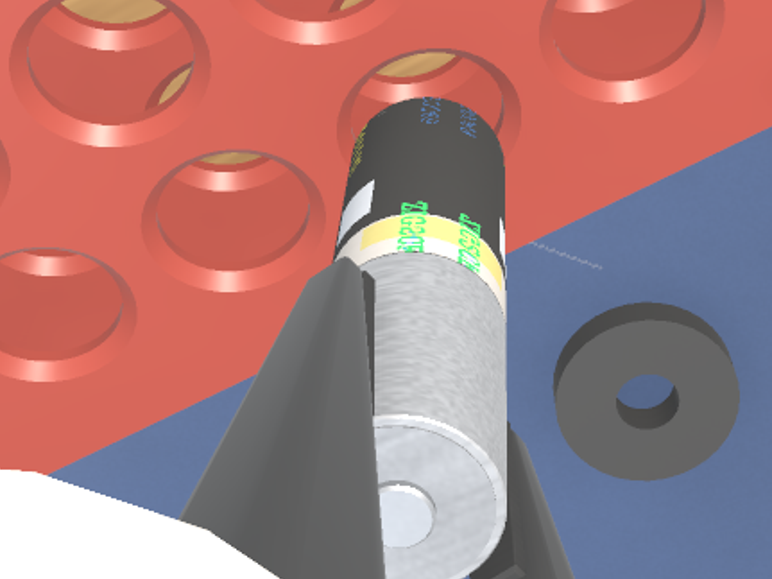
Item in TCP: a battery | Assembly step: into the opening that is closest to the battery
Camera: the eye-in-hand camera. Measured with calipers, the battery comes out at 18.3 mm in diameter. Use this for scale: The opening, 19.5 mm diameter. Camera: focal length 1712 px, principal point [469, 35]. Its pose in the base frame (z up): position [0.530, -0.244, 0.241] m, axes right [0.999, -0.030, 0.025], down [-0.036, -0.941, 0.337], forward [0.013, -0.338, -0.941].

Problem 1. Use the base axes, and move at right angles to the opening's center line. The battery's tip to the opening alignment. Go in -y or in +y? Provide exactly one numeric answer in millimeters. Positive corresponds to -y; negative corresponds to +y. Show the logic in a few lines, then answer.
Move right ≈ 1.2 mm, along [0.98, 0.16, -0.08]
Move away from the camera ≈ 2.2 mm, along [0.13, -0.96, -0.26]
y: 1.2 × 0.16 + 2.2 × -0.96 = -1.9 mm
=> 1.9
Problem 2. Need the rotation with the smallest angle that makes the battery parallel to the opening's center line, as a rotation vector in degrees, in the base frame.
[12, 9, 1]
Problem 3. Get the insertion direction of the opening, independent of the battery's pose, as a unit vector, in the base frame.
[-0.12, 0.24, -0.96]
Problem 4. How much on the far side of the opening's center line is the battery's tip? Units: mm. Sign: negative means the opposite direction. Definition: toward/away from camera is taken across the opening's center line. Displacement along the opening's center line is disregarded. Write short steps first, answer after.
Tip at [428, 165], opening at [429, 125]
Gap along the axis ≈ 10.5 mm
Pushed straight in, it lands at [417, 113]
Its miss has a component of 14.3 px towards the camera
Scale that way ≈ 6.42 px/mm
Offset = 14.3 / 6.42 = 2.2 mm
=> -2.2
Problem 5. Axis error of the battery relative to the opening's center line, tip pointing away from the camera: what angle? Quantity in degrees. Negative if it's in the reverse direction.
13
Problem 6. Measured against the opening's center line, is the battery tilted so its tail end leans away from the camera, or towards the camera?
towards
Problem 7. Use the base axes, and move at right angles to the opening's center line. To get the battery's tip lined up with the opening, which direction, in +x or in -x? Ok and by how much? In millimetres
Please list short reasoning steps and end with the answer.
Move right ≈ 1.2 mm, along [0.98, 0.16, -0.08]
Move away from the camera ≈ 2.2 mm, along [0.13, -0.96, -0.26]
x: 1.2 × 0.98 + 2.2 × 0.13 = 1.5 mm
=> +x, 1.5 mm
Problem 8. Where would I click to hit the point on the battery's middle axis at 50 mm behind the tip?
[407, 406]
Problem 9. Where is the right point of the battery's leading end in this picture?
[503, 153]
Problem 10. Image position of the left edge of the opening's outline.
[353, 142]
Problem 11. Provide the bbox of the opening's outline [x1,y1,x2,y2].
[352, 61, 506, 187]
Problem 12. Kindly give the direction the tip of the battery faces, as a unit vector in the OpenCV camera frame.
[0.02, -0.37, 0.93]
